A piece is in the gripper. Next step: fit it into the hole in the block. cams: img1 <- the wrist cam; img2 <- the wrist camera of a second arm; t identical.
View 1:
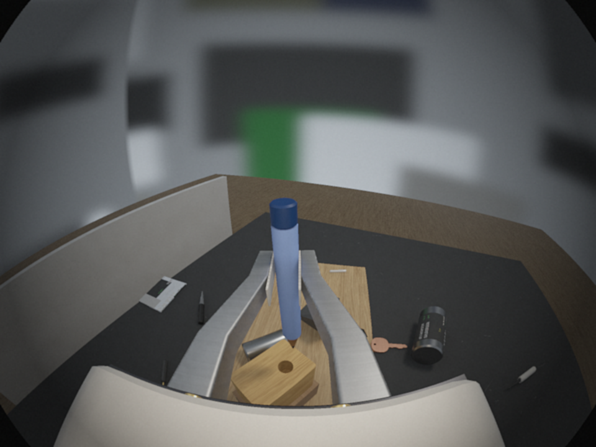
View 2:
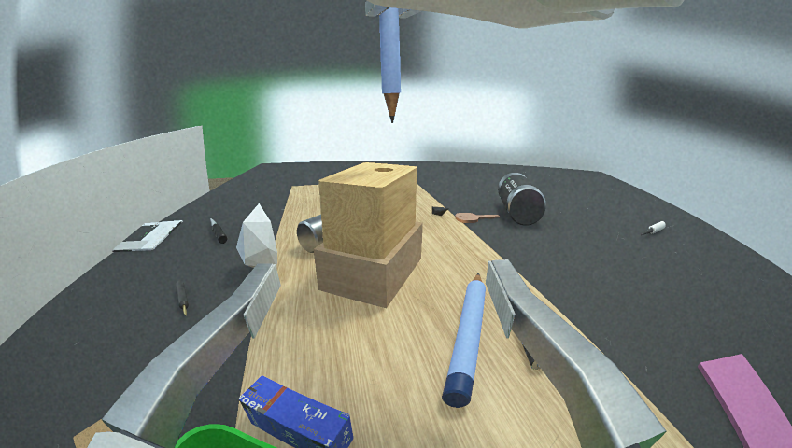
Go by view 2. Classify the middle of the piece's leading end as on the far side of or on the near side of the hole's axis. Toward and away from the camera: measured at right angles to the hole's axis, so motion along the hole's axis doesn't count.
far side
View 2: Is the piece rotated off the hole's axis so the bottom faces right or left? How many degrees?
2° right
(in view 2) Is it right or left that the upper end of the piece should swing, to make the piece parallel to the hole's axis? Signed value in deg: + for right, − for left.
2
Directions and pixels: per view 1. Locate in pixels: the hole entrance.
(285, 366)
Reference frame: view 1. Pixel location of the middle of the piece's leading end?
(293, 347)
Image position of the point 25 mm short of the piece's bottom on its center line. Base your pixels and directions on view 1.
(291, 331)
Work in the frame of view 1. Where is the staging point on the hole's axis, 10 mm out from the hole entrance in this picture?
(285, 362)
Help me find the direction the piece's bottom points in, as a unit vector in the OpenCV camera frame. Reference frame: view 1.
[0.03, 0.91, 0.42]
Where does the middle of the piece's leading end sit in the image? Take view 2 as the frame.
(392, 122)
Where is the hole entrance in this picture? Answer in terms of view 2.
(383, 169)
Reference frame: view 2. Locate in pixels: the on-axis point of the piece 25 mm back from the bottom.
(391, 90)
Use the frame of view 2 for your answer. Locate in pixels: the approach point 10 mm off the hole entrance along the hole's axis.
(383, 156)
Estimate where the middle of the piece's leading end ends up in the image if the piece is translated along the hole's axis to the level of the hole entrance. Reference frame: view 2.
(392, 168)
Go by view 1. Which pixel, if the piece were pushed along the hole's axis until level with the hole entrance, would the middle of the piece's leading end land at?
(293, 366)
